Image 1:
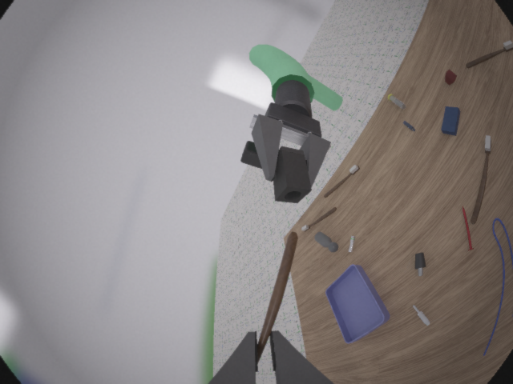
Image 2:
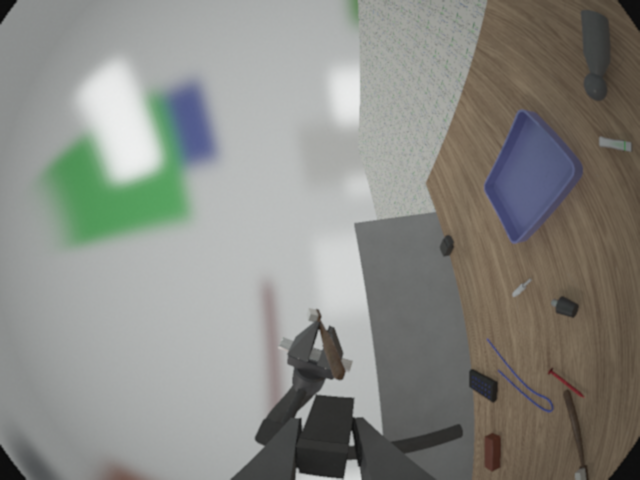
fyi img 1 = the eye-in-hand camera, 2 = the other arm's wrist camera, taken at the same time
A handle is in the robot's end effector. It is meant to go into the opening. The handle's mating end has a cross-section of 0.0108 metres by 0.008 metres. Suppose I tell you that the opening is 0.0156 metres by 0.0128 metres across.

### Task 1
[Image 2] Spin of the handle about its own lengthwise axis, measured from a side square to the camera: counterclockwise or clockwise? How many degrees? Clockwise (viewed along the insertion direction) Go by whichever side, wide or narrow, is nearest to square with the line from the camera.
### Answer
35° counterclockwise
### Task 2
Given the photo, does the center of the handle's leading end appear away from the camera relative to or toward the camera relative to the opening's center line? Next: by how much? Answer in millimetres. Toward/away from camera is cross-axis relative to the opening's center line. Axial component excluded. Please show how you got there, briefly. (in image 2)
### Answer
Image 2: leading end at [340, 377], opening at [334, 411]
Image 1: leading end at [293, 233], opening at [292, 195]
Let g be the gap along the axis, d the offset away from image 2's camera, and s the offset to the right in image 2
s ≈ -0.6 mm
In image 2 it looks 25.0 mm out along the axis: 0.68 g - 0.73 d = 25.0
In image 1 it looks 29.4 mm out along the axis: 0.89 g - 0.42 d + 0.18 s = 29.4
Solving: g = 30.3 mm, d = -6.0 mm
So: 6.0 mm toward
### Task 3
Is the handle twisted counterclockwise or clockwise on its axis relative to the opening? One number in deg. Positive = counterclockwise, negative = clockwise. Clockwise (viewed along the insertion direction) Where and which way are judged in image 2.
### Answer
16
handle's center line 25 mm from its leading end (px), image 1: [286, 263]
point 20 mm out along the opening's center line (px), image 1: [295, 218]
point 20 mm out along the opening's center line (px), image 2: [338, 392]
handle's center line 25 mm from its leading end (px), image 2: [333, 359]
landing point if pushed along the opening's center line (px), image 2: [335, 404]
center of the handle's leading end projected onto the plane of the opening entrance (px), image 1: [289, 198]
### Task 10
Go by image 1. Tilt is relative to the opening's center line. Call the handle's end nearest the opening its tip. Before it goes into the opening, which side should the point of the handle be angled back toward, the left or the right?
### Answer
It should be angled back toward the left.
